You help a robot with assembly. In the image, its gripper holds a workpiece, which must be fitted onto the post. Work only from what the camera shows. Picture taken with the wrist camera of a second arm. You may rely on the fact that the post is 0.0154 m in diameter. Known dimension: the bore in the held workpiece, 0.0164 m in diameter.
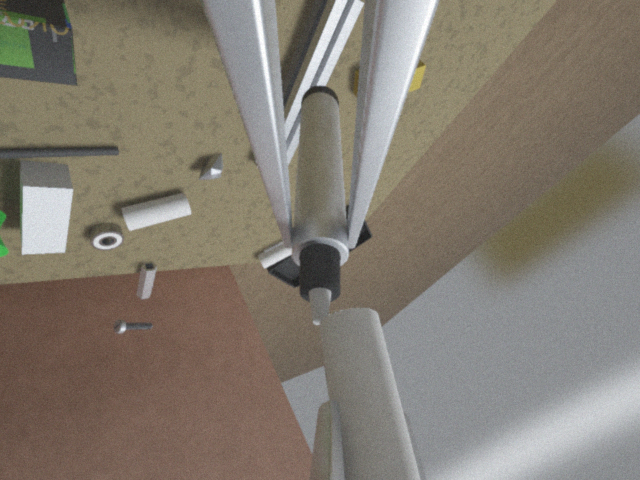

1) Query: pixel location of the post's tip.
(320,322)
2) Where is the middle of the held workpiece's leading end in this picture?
(348,320)
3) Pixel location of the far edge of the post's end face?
(320,325)
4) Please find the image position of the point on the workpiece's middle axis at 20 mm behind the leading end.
(362,388)
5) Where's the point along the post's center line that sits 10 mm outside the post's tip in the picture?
(320,352)
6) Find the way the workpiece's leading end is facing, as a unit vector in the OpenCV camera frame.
[-0.14, -0.81, 0.57]
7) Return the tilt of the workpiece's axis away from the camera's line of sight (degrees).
69.4
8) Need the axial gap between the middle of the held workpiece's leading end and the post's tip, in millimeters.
1.6
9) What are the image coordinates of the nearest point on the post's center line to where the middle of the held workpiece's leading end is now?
(320,326)
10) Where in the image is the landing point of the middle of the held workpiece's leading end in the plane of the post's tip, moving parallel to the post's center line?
(348,315)
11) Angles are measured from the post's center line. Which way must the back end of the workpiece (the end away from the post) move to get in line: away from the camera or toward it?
Toward it
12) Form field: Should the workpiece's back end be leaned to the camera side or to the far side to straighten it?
The back end should be leaned 4.8° to the camera side.
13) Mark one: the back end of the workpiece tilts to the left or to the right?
right
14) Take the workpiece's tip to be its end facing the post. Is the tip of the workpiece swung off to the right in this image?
No.
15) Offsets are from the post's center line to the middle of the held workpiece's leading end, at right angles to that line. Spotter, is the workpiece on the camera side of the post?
Yes
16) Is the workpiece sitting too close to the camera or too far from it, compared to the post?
Too close
